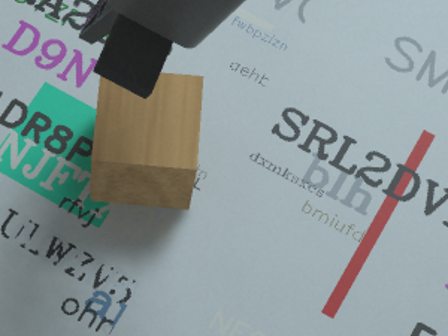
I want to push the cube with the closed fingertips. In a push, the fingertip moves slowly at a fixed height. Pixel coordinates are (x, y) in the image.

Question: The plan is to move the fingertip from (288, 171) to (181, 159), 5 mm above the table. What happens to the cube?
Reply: It slides along with almost no turn.
